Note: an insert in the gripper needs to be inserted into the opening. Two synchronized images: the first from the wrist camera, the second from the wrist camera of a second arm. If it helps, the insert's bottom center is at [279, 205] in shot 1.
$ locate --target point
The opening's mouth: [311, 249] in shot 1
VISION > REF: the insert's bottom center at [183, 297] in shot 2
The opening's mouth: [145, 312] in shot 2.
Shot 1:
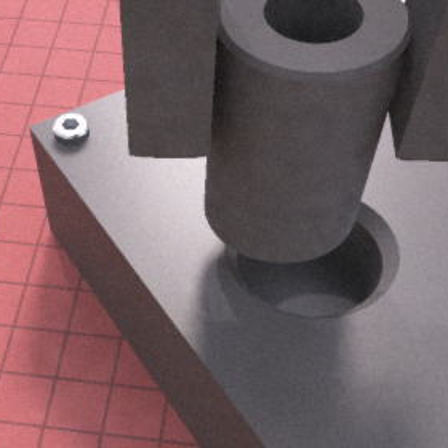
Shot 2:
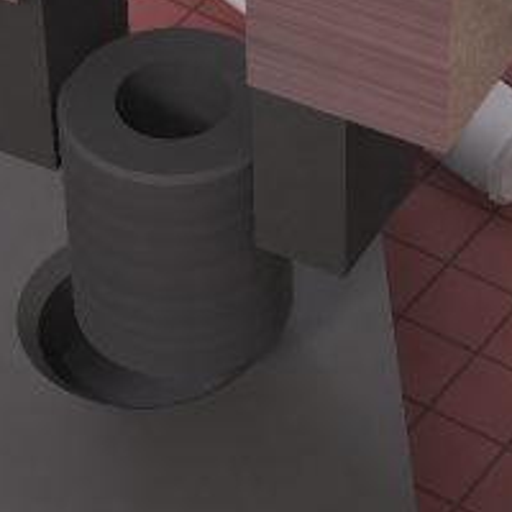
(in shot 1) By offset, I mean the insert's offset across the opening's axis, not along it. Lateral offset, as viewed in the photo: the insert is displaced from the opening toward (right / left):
Left
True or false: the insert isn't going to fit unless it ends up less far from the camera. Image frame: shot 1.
True
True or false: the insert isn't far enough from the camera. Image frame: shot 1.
False
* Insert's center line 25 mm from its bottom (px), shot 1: [310, 31]
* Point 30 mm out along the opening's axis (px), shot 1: [359, 57]
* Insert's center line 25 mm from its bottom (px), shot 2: [174, 115]
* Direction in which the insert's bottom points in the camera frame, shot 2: [0.00, 0.71, 0.70]
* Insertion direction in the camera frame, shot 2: [0.00, 0.72, 0.70]
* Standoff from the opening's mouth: 0.0067 m
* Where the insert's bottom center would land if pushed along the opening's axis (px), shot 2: [185, 342]
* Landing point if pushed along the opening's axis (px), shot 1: [273, 239]
